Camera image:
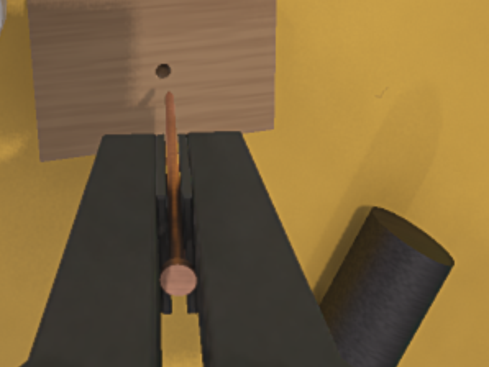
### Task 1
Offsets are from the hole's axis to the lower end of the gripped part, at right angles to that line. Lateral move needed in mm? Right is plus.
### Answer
1.6 mm

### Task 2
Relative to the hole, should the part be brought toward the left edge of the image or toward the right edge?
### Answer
It should be brought toward the right edge.

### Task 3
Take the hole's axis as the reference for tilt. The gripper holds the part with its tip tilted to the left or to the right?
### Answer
The tip is tilted to the right.

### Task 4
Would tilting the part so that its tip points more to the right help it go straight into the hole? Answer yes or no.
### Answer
no
